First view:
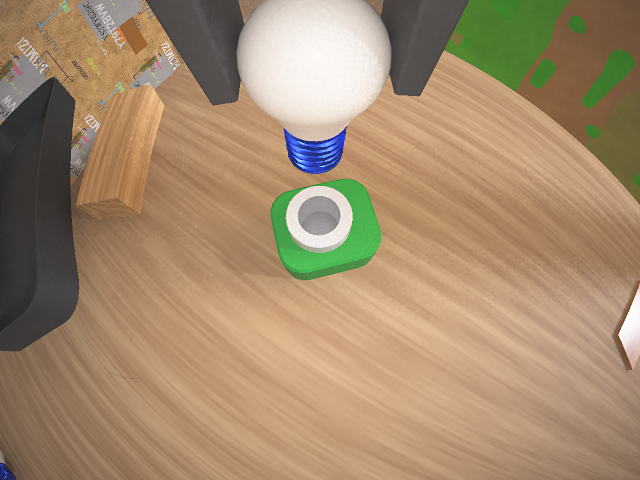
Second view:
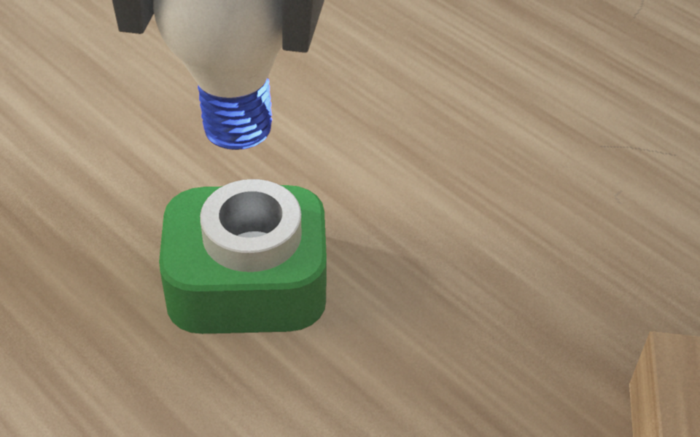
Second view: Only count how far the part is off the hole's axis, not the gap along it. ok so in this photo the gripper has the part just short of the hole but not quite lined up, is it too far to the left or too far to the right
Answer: too far to the left

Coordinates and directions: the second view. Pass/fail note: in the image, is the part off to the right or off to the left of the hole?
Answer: Off to the left

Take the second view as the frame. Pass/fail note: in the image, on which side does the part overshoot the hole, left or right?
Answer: Left

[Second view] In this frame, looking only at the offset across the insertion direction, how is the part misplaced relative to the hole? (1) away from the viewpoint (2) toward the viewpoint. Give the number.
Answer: 2

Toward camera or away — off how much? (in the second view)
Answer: 6 mm toward the camera.

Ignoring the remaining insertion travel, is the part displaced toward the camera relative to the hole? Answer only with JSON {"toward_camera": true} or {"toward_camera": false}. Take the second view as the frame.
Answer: {"toward_camera": true}
